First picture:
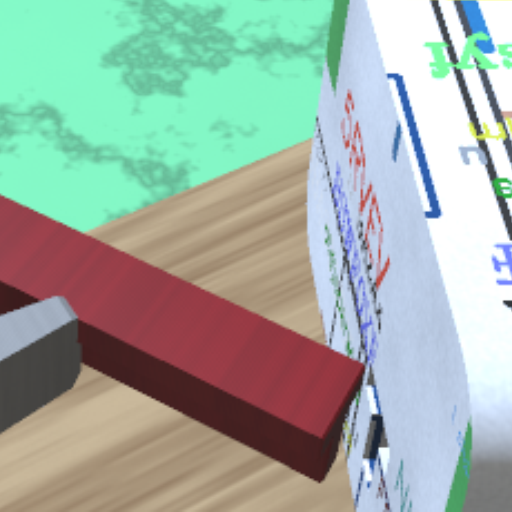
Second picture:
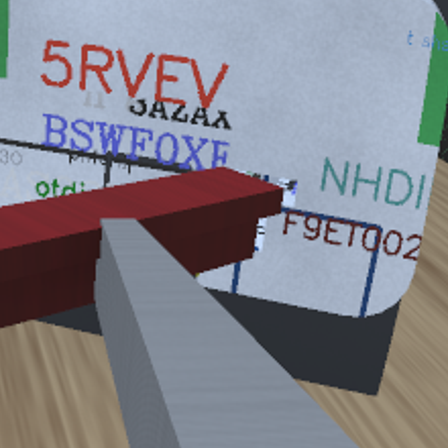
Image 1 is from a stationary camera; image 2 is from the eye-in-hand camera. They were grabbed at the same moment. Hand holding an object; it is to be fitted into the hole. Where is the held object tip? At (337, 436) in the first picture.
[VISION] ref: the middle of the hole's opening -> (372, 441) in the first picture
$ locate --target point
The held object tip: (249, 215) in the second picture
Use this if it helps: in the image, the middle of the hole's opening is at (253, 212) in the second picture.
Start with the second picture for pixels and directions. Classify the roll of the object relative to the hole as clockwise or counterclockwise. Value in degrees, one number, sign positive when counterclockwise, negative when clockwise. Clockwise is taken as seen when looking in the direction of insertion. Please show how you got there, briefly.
Across its tip, its midline runs from (244, 252) to (254, 176)
Matched to the hole, that would run from (243, 252) to (254, 176)
So it's rolled about 1° counterclockwise
Answer: 1
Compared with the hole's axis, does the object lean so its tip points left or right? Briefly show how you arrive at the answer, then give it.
Tip at (249, 215)
50 mm back along its center line: (23, 268)
If it were straight, that would be at (186, 336)
The difference has a component of 183.2 px left
At about 7.23 px/mm, that's 183.2 / 7.23 = 25.3 mm
Its tail end leans asin(25.3 / 50) = 30° that way, so its tip points right
Answer: right
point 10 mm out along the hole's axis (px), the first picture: (298, 441)
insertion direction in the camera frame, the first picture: [1.00, 0.01, 0.05]
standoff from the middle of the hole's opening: 4.9 mm
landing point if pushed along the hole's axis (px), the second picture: (253, 206)
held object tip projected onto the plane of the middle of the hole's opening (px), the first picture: (373, 436)
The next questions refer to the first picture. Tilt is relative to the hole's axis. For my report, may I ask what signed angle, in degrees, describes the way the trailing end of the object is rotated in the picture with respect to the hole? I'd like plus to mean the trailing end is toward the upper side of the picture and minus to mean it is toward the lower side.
+26°
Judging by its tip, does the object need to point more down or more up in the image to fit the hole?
up
